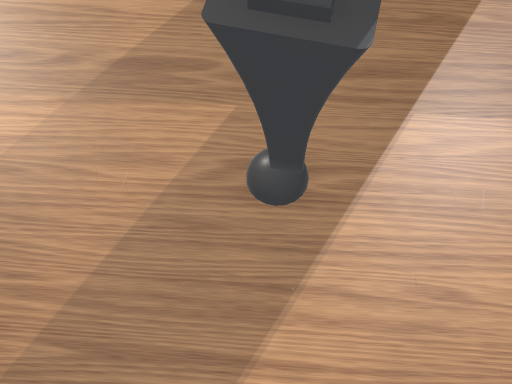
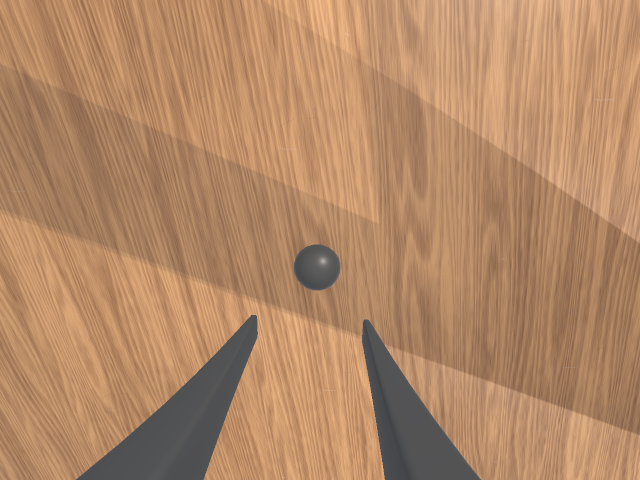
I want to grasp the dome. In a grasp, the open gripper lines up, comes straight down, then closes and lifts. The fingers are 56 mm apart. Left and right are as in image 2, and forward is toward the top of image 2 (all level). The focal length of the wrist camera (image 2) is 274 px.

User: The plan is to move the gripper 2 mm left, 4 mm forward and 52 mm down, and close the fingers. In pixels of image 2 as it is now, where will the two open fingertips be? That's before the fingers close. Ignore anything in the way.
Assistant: [272, 278] and [351, 281]

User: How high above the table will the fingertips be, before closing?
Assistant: 11 mm

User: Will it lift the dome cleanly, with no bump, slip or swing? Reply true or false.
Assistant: false

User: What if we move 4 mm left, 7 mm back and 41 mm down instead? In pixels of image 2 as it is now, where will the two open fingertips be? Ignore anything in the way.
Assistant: [267, 300] and [349, 304]

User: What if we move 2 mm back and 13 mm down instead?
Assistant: [263, 316] and [359, 320]

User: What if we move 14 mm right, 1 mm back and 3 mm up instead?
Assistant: [282, 331] and [390, 336]

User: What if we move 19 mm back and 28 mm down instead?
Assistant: [270, 326] and [356, 330]

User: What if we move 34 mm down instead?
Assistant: [270, 295] and [356, 299]

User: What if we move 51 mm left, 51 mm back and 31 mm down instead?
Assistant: [200, 362] and [279, 365]
